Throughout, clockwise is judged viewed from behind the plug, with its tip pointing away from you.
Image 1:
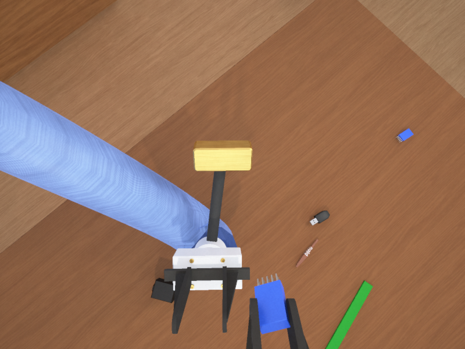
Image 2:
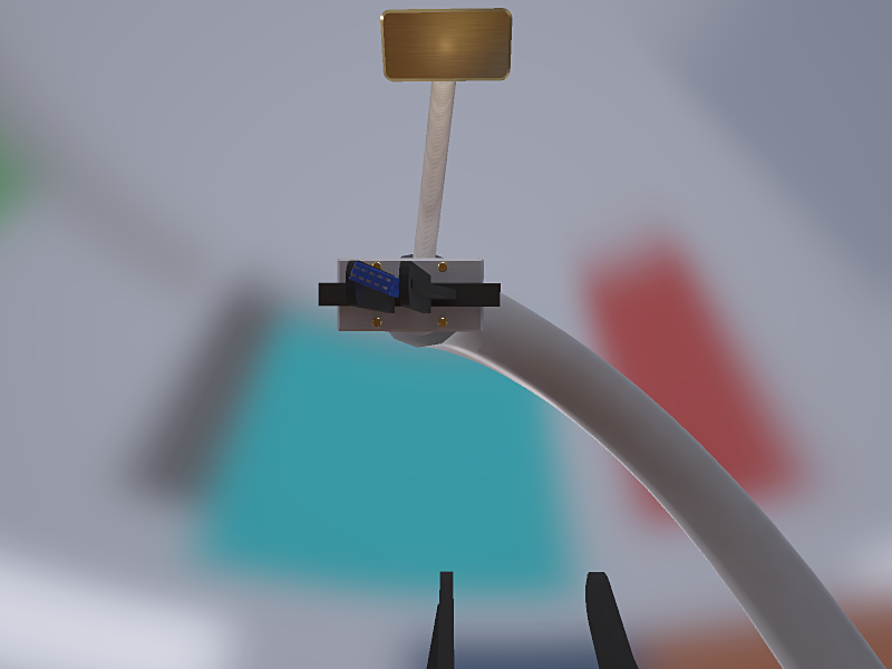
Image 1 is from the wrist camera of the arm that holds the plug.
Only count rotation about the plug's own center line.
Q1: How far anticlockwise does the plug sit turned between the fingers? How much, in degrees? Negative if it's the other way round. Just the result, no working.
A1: 21
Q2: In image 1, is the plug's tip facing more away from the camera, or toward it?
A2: Away
